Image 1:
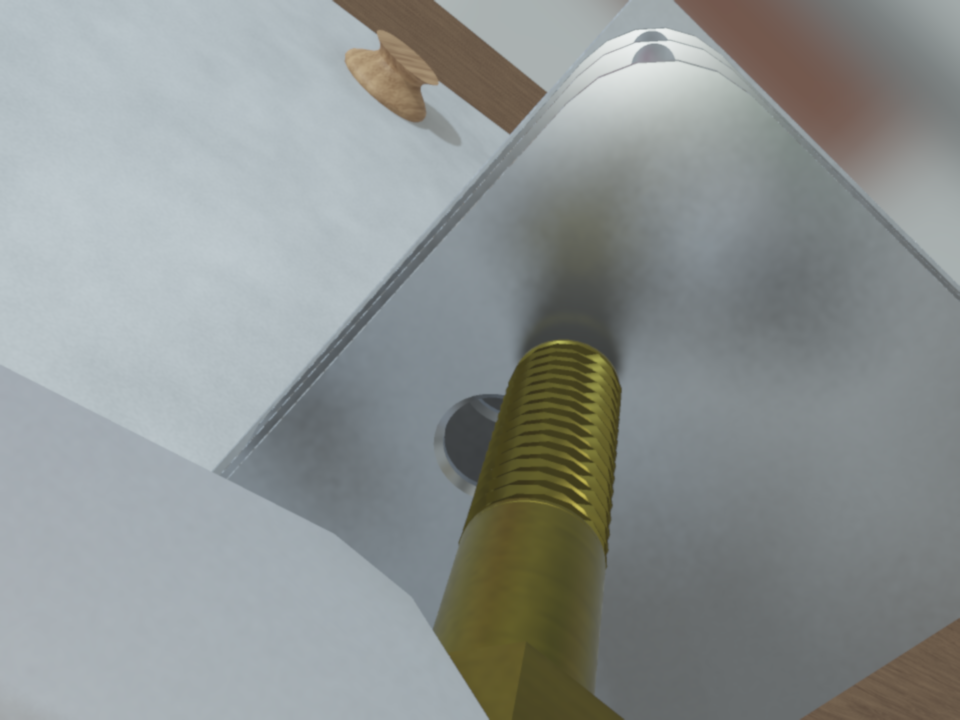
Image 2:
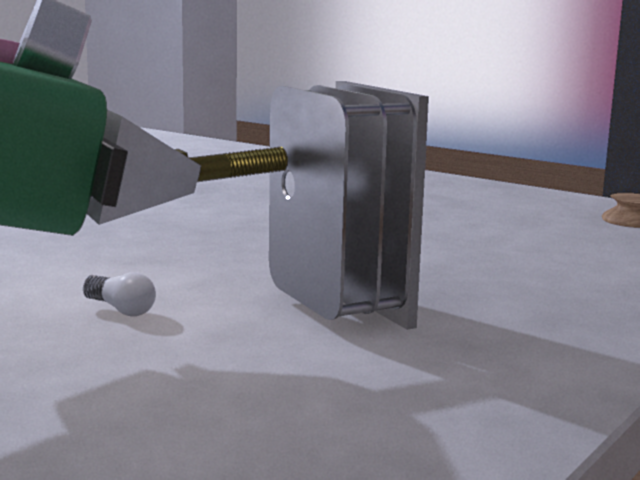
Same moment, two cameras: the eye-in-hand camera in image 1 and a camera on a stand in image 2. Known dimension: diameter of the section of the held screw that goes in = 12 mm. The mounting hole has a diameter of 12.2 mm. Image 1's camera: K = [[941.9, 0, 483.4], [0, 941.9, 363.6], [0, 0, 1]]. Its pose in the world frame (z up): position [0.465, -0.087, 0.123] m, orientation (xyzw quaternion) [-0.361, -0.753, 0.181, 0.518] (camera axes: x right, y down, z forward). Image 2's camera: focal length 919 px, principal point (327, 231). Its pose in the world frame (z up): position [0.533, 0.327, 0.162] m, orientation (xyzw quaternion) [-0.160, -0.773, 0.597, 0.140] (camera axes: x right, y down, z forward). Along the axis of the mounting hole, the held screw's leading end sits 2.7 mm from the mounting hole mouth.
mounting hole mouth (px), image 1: (494, 449)
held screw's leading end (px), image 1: (565, 387)
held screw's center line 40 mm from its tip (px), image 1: (511, 660)
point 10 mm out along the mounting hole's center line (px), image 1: (481, 496)
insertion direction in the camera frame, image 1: [0.14, -0.41, 0.90]
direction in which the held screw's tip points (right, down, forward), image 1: [0.17, -0.45, 0.88]
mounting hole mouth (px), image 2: (287, 184)
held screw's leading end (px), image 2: (282, 158)
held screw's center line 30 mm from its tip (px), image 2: (224, 166)
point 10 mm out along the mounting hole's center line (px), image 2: (268, 185)
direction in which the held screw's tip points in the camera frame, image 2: [0.87, -0.15, 0.47]
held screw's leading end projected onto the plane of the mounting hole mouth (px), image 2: (288, 158)
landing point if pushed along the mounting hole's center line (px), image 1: (567, 376)

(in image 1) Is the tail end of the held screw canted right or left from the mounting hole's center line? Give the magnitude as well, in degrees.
left, 1°

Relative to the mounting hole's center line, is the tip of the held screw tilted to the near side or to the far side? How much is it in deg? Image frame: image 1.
near side, 3°

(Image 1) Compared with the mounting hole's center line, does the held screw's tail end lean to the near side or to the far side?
far side

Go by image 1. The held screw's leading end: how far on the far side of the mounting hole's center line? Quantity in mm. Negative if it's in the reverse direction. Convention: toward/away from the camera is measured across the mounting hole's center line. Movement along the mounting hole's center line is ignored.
-10.8

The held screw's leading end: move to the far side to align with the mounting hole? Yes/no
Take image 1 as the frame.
yes
